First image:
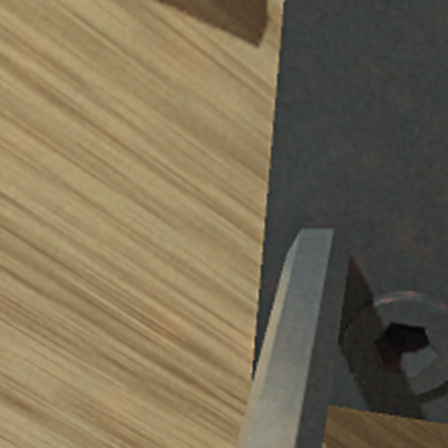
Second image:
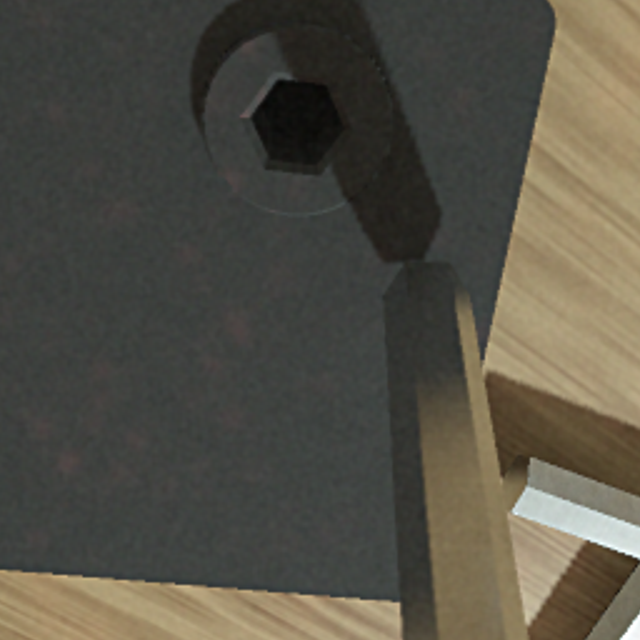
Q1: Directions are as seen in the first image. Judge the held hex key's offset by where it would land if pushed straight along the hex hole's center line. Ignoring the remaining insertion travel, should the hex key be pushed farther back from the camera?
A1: Yes.
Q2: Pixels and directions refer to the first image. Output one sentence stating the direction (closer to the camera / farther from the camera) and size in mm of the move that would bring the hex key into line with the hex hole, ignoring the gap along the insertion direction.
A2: Move it 15 mm farther from the camera.
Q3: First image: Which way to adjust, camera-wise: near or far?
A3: Far.
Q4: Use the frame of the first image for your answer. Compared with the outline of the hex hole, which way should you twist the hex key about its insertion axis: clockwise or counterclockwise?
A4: Twist it clockwise.
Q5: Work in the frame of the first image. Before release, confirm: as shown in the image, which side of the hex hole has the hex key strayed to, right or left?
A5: Left
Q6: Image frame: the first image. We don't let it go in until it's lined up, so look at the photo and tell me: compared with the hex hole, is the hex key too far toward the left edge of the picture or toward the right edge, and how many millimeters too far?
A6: Toward the left edge, 14 mm
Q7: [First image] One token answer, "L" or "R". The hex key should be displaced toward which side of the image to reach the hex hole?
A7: R
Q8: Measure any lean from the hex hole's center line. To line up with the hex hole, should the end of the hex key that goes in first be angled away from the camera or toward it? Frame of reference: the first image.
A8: toward
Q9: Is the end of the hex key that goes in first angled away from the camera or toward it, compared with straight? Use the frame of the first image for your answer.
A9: away
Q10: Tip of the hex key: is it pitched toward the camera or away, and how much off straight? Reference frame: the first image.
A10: Away, 6.8°
